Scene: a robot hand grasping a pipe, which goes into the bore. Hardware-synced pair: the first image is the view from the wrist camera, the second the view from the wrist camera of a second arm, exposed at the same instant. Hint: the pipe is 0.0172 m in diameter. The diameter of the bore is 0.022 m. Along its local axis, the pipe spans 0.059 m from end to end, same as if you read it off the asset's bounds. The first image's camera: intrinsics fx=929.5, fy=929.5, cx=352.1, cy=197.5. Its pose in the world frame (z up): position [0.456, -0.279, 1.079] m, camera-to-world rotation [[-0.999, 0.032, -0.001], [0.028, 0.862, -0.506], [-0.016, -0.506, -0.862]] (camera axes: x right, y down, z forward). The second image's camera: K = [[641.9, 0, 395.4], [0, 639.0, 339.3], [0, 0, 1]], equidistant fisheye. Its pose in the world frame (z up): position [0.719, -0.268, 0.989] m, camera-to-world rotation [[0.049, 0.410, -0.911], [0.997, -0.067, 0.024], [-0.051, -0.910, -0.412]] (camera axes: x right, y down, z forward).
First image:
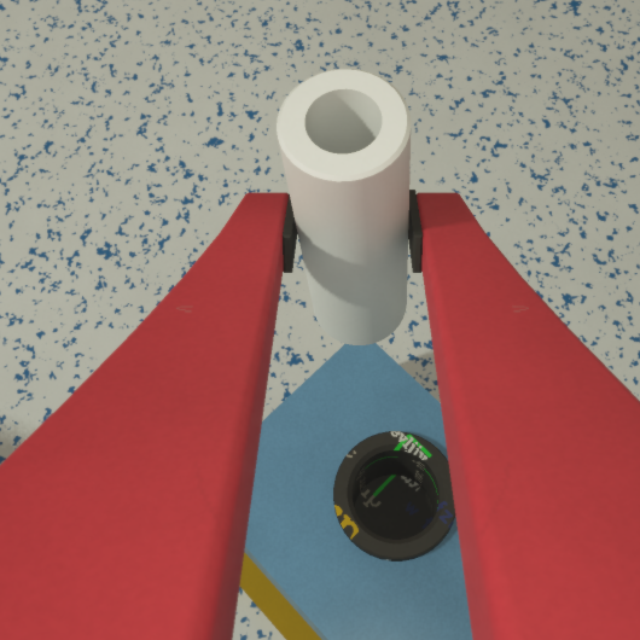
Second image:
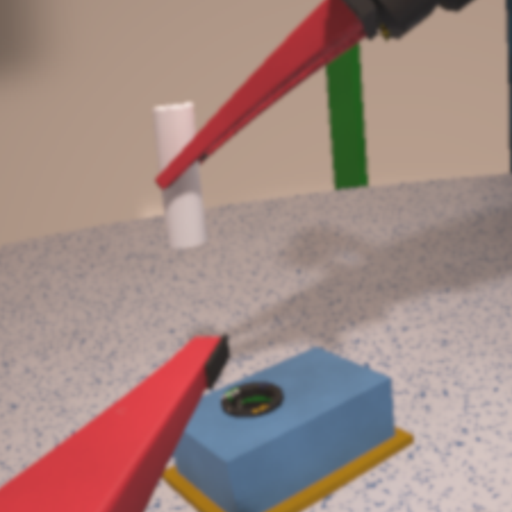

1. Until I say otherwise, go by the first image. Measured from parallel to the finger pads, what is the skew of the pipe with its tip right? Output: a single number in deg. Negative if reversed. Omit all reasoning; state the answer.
2

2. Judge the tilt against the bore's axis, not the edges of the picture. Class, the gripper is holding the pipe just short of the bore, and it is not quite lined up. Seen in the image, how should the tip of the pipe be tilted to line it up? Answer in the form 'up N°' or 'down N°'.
down 2°

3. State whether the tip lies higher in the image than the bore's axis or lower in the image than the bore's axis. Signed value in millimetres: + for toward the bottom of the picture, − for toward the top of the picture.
-15.7

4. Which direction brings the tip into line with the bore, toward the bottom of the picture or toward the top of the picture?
Down

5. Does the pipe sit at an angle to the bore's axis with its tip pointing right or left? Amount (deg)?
Right, 1 deg

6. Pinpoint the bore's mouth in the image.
(395, 492)

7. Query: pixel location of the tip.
(359, 300)

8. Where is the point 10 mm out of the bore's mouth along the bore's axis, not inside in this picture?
(396, 483)

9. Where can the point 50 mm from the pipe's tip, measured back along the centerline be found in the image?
(346, 159)

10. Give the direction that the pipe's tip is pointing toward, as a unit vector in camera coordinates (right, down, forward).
[0.04, 0.48, 0.88]

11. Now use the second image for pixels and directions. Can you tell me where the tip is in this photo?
(187, 241)

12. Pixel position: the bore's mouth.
(251, 396)

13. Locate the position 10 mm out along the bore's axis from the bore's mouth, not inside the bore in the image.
(248, 378)

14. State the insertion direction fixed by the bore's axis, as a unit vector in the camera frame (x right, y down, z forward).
[0.05, 0.91, 0.41]

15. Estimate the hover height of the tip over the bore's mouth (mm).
81.8 mm

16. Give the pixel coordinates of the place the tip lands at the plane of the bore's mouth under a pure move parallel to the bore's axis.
(217, 405)

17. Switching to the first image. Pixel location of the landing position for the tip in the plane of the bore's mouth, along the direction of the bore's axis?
(362, 430)

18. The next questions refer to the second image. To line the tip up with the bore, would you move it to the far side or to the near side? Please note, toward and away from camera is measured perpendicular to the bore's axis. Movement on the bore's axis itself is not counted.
Far side
